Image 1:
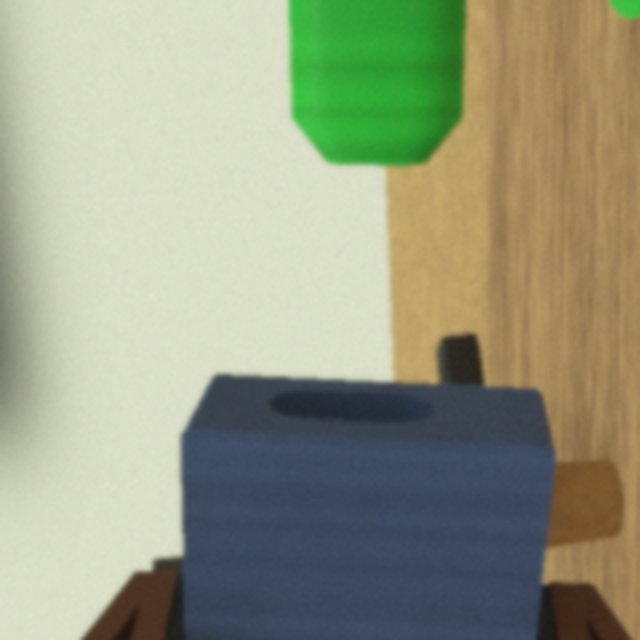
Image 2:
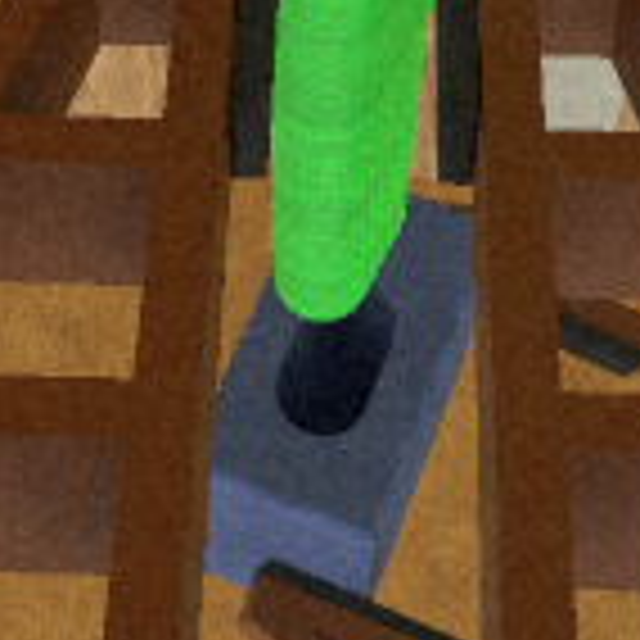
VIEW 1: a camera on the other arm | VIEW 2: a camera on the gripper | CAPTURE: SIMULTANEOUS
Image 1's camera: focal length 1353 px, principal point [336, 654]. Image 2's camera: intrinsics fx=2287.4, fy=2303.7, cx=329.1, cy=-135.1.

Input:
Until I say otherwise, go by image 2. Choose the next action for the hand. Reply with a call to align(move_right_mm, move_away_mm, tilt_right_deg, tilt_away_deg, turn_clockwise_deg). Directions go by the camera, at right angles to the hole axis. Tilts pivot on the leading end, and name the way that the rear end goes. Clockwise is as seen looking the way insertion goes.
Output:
align(0.5, -1.7, 1, 2, -6)
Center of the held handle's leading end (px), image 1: [376, 161]
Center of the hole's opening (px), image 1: [352, 406]
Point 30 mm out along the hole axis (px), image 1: [362, 95]
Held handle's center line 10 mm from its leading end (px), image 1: [376, 48]
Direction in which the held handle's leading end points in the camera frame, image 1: [0.01, 0.88, 0.47]
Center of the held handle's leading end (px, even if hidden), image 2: [339, 254]
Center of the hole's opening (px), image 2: [336, 356]
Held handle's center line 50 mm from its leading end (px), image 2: [350, 33]
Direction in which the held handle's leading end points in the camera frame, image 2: [-0.01, 0.49, 0.87]
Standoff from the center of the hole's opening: 24 mm
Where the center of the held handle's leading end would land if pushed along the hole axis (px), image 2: [333, 340]
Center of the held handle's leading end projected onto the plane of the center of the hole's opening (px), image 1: [366, 403]
